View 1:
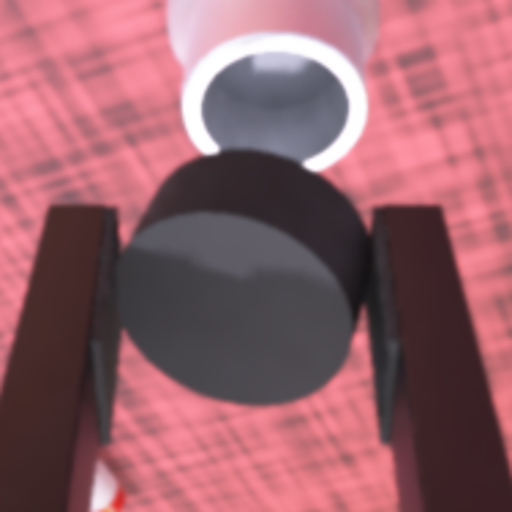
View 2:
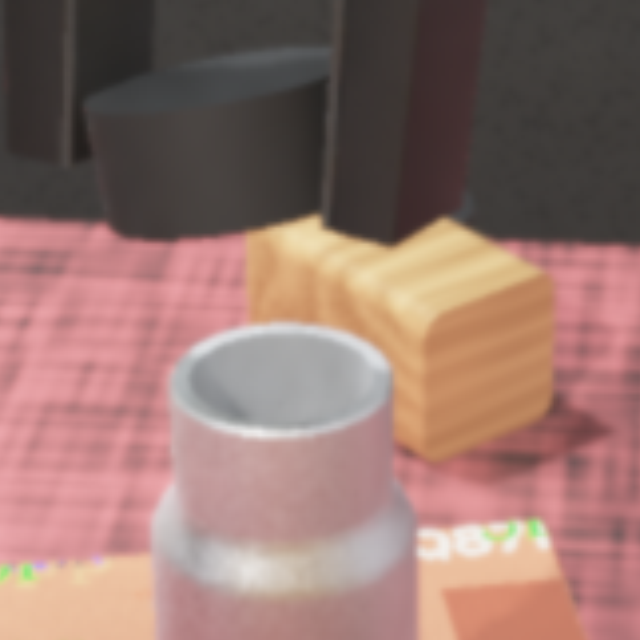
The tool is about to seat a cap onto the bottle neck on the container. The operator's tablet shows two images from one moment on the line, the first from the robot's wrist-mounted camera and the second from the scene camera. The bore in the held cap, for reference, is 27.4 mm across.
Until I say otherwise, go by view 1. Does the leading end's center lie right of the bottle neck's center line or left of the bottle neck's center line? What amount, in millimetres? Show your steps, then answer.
Leading end at (259, 246), bottle neck at (274, 111)
Gap along the axis ≈ 23.2 mm
Pushed straight on, it lands at (259, 131)
Its miss has a component of 15.8 px left
Scale that way ≈ 7.07 px/mm
Offset = 15.8 / 7.07 = 2.2 mm
So: 2.2 mm left

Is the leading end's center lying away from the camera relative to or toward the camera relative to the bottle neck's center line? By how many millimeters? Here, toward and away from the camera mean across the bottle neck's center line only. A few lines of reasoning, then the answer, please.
View 1: leading end at (259, 246), bottle neck at (274, 111)
View 2: leading end at (243, 204), bottle neck at (281, 375)
Let g be the gap along the axis, d the offset away from view 1's camera, and s the offset to the right in view 1
s ≈ -2.2 mm
In view 1 it looks 17.5 mm out along the axis: 0.63 g + 0.77 d + 0.01 s = 17.5
In view 2 it looks 19.2 mm out along the axis: 0.87 g - 0.43 d - 0.24 s = 19.2
Solving: g = 23.3 mm, d = 3.7 mm
So: 3.7 mm away

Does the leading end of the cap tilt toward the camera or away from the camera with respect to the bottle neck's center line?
Away

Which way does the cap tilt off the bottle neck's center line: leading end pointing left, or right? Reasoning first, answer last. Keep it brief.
Leading end at (259, 246)
10 mm back along its center line: (239, 294)
If it were straight, that would be at (259, 303)
The difference has a component of 19.9 px left
At about 7.97 px/mm, that's 19.9 / 7.97 = 2.5 mm
Its rear end leans asin(2.5 / 10) = 14° that way, so its leading end points right
So: Right

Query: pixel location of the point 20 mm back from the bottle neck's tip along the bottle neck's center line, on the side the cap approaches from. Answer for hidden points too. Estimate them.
(276, 209)

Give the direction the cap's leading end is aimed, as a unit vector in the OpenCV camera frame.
[0.26, -0.62, 0.74]

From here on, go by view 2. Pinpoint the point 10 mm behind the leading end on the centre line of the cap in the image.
(227, 116)

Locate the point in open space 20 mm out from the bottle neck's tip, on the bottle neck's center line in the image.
(277, 220)

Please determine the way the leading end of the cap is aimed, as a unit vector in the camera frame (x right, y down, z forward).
[0.17, 0.94, 0.29]

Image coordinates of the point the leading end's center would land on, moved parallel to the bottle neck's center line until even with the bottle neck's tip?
(249, 385)
